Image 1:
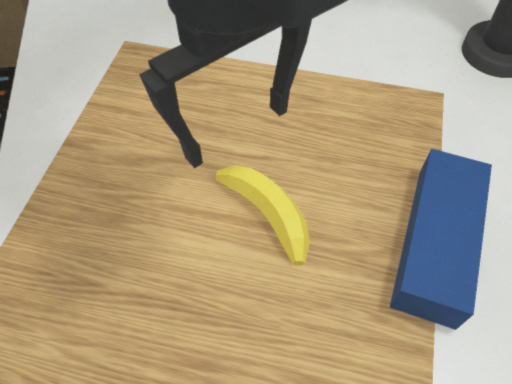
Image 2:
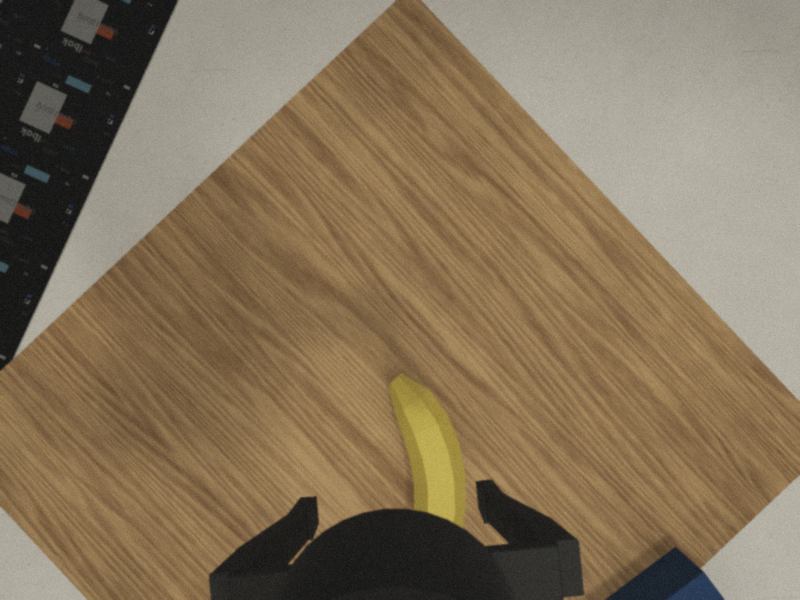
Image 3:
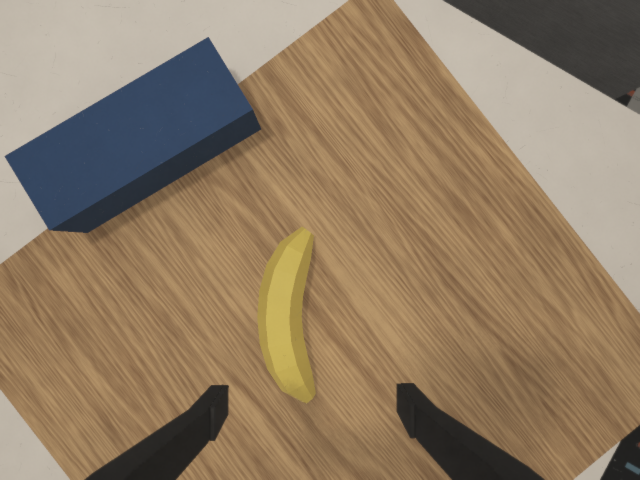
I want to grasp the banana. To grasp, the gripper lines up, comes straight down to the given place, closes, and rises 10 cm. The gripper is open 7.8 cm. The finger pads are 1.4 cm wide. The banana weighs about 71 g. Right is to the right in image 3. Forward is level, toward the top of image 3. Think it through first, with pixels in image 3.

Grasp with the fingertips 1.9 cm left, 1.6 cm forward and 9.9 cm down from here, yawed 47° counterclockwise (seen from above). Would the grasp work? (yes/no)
Open fingertips: (251, 359) and (322, 281)
Their height above the table: 2.0 cm
Way in: clear.
The fingers overlap it by 0.9 cm from their tips.
They meet a corner or a slope.
That's too steep for friction to hold.
Answer: no
